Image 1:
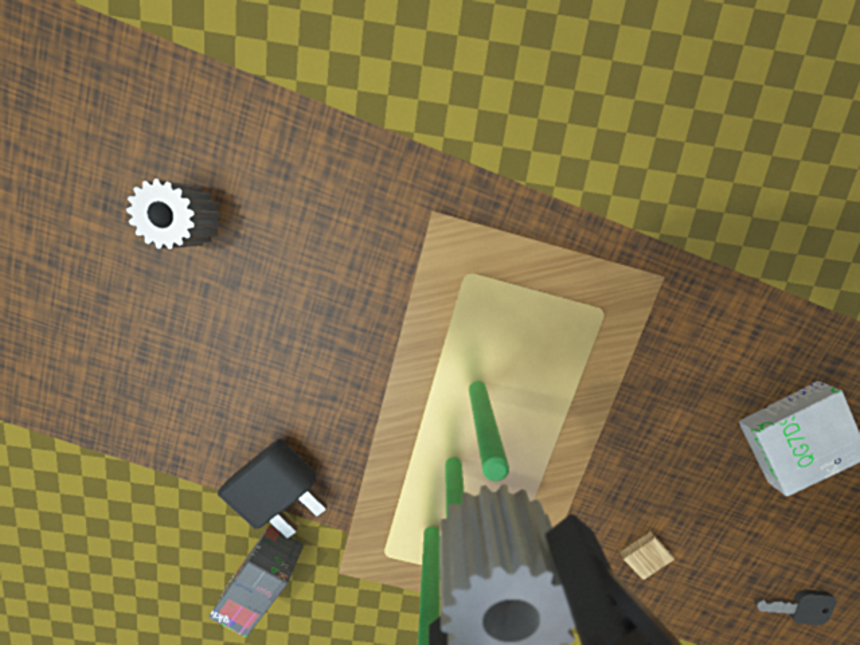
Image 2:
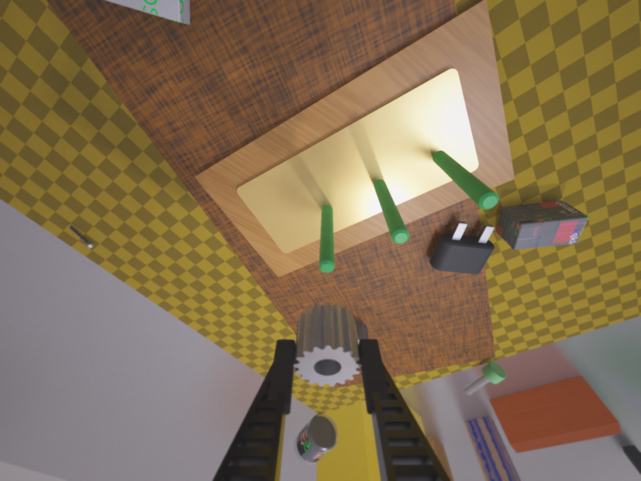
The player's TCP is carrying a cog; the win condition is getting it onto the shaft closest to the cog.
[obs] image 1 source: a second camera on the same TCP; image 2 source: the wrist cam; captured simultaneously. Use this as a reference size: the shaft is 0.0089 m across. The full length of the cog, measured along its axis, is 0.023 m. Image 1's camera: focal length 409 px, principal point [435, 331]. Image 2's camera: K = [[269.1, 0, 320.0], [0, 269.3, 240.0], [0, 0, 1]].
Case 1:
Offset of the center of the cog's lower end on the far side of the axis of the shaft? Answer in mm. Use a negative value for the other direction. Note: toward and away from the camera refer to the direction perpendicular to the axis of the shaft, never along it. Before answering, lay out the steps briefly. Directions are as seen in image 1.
Image 1: leading end at [494, 530], shaft at [496, 471]
Image 2: leading end at [326, 322], shaft at [326, 268]
Let g be the gap along the axis, d the offset away from image 1's camera, and s the offset to the right in image 1
s ≈ -3.8 mm
In image 1 it looks 13.2 mm out along the axis: 0.56 g + 0.83 d + 0.02 s = 13.2
In image 2 it looks 25.7 mm out along the axis: 0.64 g - 0.63 d - 0.43 s = 25.7
Solving: g = 32.1 mm, d = -5.6 mm
So: -5.6
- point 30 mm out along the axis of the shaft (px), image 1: [512, 540]
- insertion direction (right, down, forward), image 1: [0.01, -0.25, 0.97]
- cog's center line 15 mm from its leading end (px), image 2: [327, 350]
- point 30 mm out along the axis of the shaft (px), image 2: [326, 309]
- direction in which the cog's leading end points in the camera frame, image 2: [0.00, -0.53, 0.85]
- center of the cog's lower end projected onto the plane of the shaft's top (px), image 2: [326, 277]
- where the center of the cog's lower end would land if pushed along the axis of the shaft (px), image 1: [481, 459]
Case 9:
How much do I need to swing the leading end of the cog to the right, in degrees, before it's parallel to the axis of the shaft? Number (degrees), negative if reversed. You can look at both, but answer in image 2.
2
